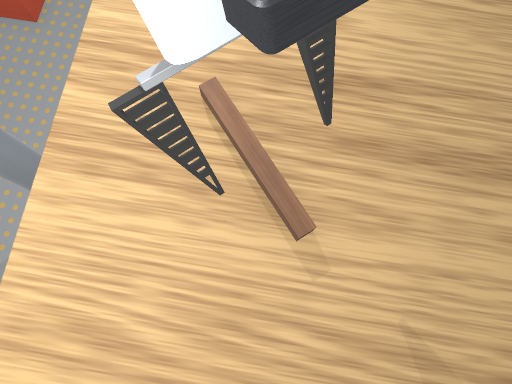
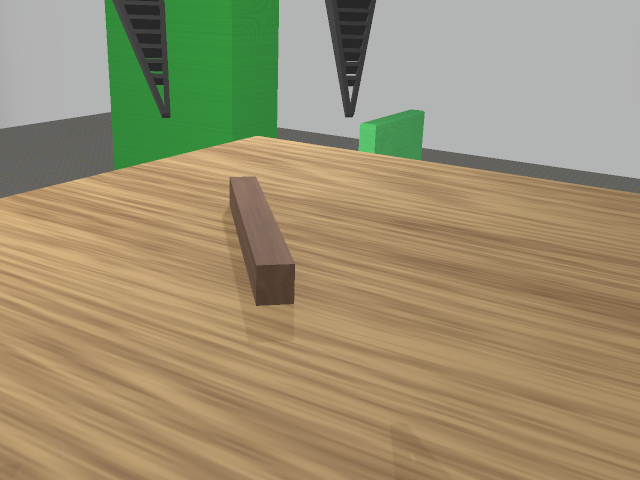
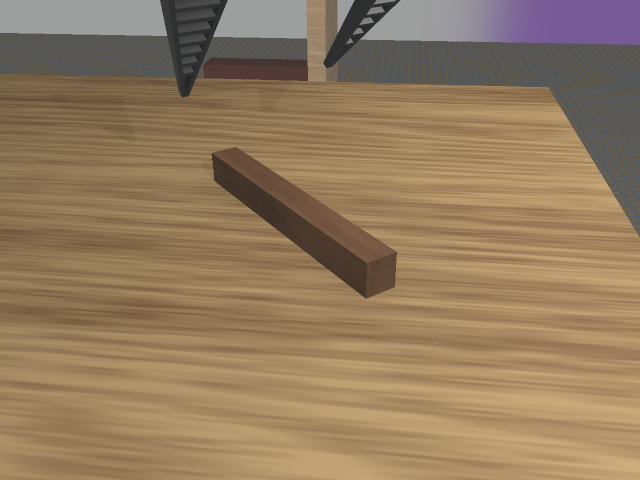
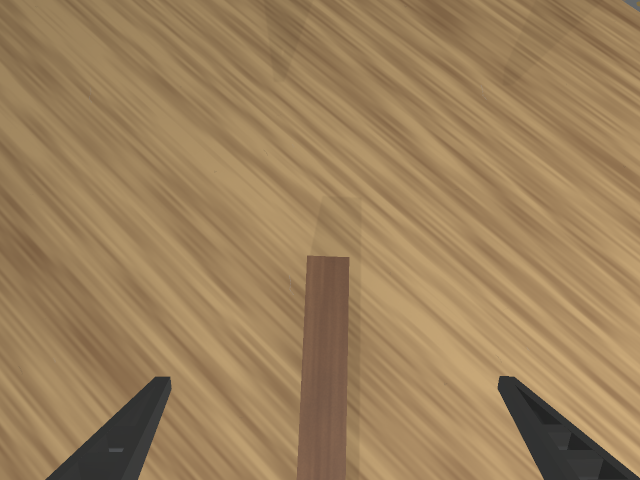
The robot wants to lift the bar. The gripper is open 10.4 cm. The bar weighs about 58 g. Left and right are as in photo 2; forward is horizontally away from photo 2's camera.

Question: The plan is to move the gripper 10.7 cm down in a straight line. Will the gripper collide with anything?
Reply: Yes.
